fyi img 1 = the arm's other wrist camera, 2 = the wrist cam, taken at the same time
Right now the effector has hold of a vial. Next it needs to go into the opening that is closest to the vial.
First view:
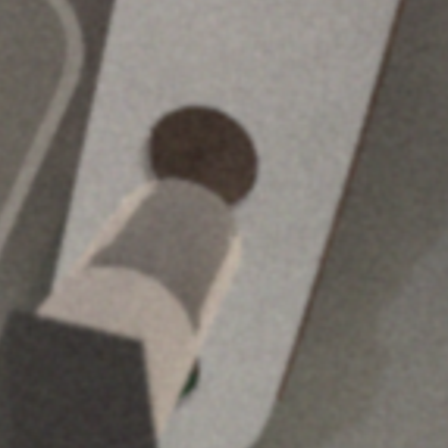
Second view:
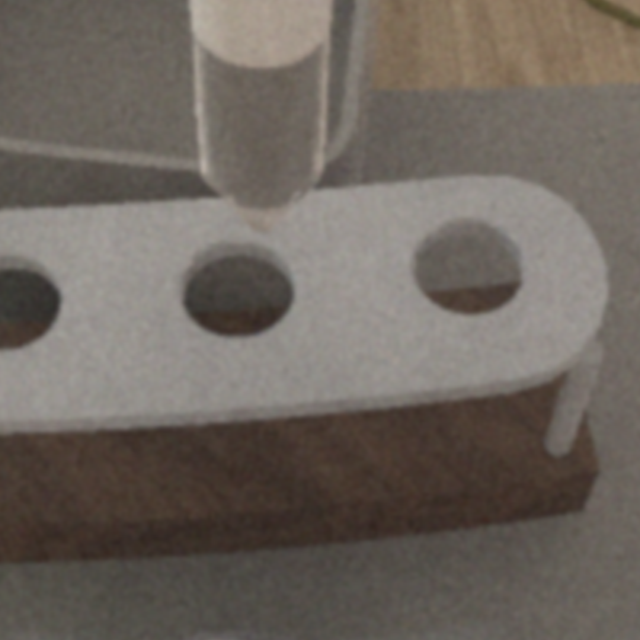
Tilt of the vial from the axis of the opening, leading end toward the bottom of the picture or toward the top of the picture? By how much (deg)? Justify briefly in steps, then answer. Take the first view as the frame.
Leading end at (198, 203)
30 mm back along its center line: (149, 285)
If it were straight, that would be at (146, 291)
The difference has a component of 6.1 px toward the top of the picture
At about 7.58 px/mm, that's 6.1 / 7.58 = 0.8 mm
Its tail end leans asin(0.8 / 30) = 2° that way, so its leading end points toward the bottom of the picture
So: 2° down
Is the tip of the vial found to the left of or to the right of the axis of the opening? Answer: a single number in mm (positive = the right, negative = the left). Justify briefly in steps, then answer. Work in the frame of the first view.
Leading end at (198, 203), opening at (199, 163)
Gap along the axis ≈ 25.8 mm
Pushed straight in, it lands at (232, 145)
Its miss has a component of 32.6 px to the right
Scale that way ≈ 6.29 px/mm
Offset = 32.6 / 6.29 = 5.2 mm
So: +5.2
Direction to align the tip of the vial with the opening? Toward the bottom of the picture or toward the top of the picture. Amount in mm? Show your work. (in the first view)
Leading end at (198, 203), opening at (199, 163)
Gap along the axis ≈ 25.8 mm
Pushed straight in, it lands at (232, 145)
Its miss has a component of 21.4 px toward the top of the picture
Scale that way ≈ 5.97 px/mm
Offset = 21.4 / 5.97 = 3.6 mm
So: 3.6 mm down
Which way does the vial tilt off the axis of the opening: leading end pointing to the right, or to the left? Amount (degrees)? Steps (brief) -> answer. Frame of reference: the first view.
Leading end at (198, 203)
30 mm back along its center line: (149, 285)
If it were straight, that would be at (146, 291)
The difference has a component of 2.9 px to the right
At about 8.26 px/mm, that's 2.9 / 8.26 = 0.4 mm
Its tail end leans asin(0.4 / 30) = 1° that way, so its leading end points to the left
So: 1° left
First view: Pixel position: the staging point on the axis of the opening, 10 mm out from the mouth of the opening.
(185, 184)
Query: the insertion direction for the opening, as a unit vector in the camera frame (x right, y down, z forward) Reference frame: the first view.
[0.33, -0.42, 0.84]
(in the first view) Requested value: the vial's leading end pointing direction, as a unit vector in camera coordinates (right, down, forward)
[0.31, -0.40, 0.86]
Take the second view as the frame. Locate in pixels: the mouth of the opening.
(237, 287)
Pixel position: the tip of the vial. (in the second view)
(262, 220)
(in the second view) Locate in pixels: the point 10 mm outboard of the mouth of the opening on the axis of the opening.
(234, 255)
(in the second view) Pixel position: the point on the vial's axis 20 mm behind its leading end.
(261, 140)
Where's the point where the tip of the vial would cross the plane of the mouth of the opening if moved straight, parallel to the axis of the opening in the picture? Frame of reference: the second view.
(267, 307)
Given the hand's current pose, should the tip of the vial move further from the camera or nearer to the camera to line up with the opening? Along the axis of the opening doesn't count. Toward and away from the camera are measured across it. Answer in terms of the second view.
Further
